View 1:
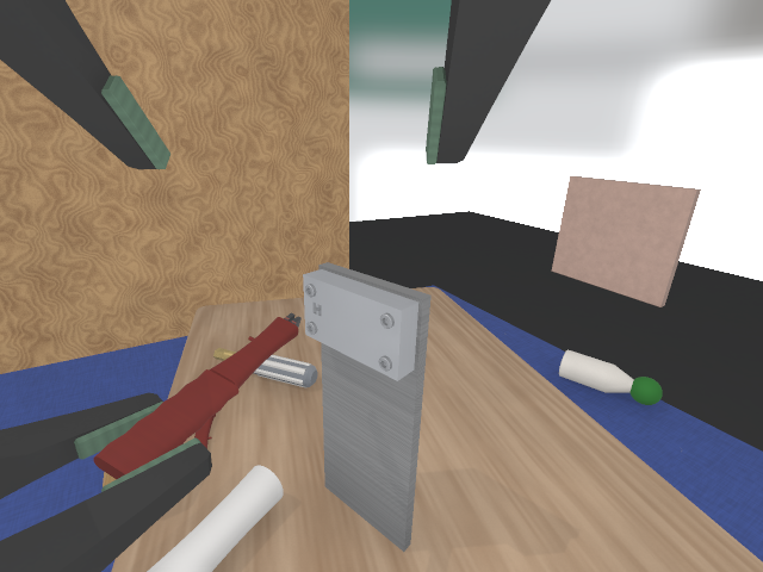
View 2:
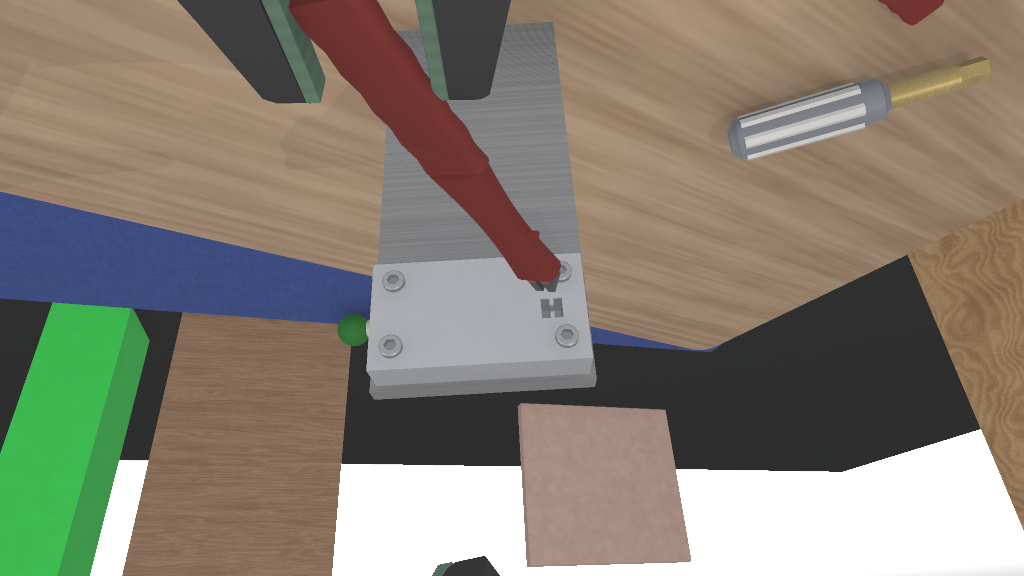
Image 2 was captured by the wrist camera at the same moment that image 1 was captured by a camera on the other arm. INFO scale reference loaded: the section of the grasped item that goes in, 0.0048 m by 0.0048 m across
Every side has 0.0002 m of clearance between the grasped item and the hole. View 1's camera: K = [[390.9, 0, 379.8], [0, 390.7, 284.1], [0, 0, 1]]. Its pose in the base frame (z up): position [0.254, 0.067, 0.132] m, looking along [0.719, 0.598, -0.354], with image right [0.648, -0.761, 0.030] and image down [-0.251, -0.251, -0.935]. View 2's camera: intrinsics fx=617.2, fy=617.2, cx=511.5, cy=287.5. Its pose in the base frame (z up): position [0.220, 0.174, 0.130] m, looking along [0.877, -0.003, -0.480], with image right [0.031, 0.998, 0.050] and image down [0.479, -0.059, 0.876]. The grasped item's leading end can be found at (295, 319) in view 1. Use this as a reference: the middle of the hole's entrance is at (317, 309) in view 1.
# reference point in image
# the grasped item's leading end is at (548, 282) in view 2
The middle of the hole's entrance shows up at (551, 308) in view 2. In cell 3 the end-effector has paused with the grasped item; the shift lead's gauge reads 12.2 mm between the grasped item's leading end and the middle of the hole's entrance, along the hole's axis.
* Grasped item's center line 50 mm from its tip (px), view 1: (205, 395)
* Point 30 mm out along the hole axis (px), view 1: (254, 333)
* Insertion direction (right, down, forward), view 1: [0.65, -0.25, 0.72]
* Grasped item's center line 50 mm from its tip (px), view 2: (436, 139)
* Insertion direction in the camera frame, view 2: [0.03, 0.48, 0.88]
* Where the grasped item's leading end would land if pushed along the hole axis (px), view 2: (547, 307)
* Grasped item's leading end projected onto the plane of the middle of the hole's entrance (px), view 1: (318, 310)
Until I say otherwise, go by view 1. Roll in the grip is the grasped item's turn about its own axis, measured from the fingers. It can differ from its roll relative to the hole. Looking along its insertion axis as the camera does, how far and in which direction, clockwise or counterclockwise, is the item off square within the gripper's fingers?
It's 17° clockwise off square in the fingers.
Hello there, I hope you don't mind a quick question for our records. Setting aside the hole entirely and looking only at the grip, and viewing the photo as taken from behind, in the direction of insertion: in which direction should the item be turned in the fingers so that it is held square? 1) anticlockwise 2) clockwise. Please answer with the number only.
1
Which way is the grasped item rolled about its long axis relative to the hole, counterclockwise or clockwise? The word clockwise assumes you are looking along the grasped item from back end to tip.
Clockwise
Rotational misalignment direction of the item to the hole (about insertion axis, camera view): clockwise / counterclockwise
clockwise
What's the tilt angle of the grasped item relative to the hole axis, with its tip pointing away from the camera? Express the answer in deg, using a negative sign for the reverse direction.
+18
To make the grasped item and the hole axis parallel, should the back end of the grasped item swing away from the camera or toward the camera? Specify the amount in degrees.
Away, 18°
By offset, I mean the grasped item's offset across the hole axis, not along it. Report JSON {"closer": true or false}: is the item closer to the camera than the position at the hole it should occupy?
{"closer": true}
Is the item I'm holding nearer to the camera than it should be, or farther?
It's nearer than it should be.
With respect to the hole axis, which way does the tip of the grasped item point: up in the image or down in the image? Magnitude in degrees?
Up, 12°
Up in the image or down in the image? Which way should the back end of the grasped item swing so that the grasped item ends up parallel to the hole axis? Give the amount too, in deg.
Up, 12°
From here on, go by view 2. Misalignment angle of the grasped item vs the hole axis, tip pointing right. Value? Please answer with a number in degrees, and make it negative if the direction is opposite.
+22
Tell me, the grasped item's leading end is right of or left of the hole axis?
Left
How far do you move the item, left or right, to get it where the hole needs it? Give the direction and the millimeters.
1 mm right
